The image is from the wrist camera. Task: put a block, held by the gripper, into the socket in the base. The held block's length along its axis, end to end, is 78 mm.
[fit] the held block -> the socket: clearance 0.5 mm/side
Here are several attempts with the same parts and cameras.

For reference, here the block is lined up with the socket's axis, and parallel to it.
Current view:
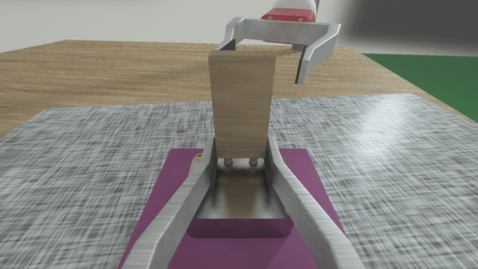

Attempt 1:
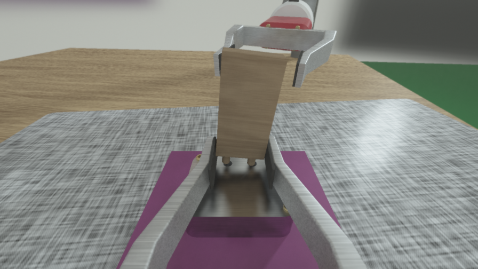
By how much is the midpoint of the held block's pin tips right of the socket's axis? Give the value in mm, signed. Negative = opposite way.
-1.3

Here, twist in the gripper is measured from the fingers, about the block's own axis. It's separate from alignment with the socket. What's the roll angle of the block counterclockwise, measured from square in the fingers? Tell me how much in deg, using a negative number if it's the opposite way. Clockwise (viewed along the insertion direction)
1

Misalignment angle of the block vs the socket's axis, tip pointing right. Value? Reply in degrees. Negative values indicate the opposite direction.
-6
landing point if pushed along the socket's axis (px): [238, 165]
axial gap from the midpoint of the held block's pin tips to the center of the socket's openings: 2.6 mm

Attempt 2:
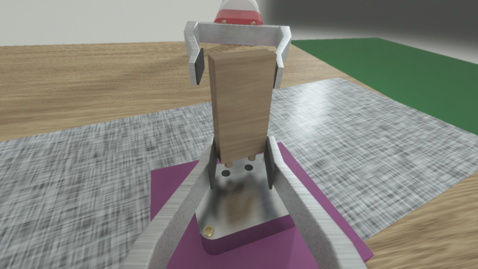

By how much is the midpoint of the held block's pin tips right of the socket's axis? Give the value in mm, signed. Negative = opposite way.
2.1

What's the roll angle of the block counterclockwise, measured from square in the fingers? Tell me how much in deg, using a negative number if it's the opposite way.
23

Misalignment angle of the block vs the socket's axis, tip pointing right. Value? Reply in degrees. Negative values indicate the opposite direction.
0
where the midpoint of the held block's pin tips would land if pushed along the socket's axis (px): [240, 170]
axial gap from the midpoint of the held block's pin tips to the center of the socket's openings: 9.0 mm

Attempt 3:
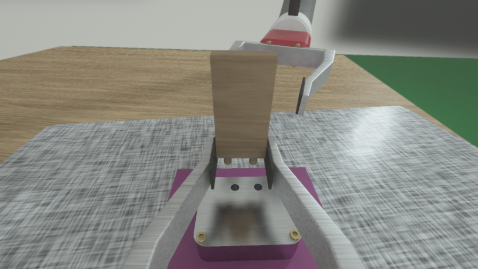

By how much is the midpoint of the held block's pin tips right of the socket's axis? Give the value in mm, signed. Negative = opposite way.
-5.5

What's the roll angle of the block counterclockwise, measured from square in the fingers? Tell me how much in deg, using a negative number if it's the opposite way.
0

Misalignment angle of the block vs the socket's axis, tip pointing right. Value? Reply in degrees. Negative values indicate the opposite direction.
0
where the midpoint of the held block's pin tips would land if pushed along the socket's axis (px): [240, 184]
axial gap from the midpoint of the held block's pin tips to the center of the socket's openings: 24.5 mm

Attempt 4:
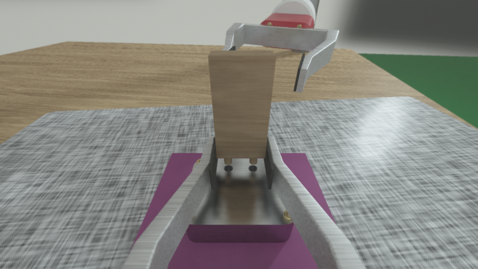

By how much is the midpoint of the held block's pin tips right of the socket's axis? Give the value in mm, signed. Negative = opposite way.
0.0

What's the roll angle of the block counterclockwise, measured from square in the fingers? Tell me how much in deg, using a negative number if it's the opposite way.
0

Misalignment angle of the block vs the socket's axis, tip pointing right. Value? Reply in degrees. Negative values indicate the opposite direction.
0
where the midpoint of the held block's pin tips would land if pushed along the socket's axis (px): [240, 168]
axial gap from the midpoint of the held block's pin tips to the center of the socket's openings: 6.0 mm
